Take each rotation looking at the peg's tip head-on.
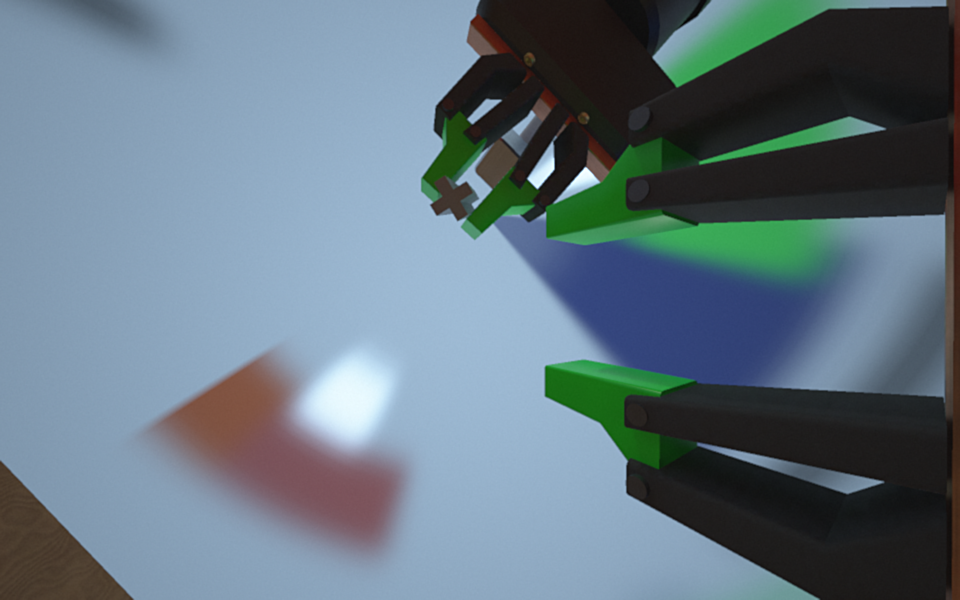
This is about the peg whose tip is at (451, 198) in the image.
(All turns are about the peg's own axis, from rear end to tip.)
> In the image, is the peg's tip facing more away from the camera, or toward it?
Toward
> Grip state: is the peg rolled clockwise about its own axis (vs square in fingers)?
Yes
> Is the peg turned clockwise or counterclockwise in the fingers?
Clockwise
